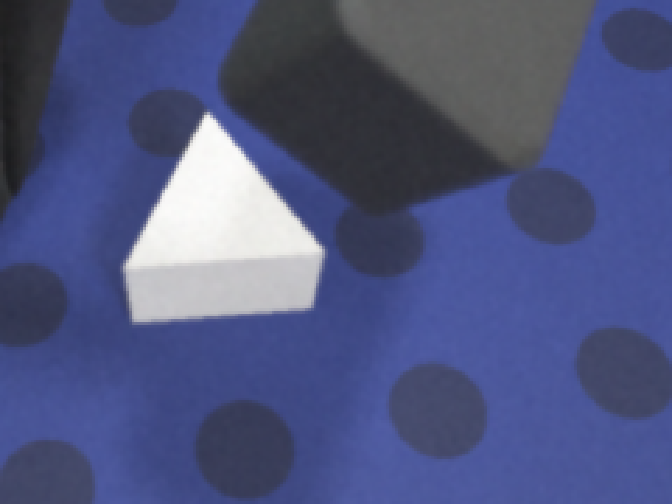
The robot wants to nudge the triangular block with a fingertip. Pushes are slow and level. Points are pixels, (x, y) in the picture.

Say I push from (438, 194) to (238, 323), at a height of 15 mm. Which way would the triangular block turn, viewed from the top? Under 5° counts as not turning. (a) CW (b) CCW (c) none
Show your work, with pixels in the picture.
In the picture, it goes mostly left.
The center of mass is at (217, 239). Projected to the push's height, it's at (217, 231).
The push's line passes below the center of mass.
Pushing left, below the center of mass, turns it clockwise.
Answer: a
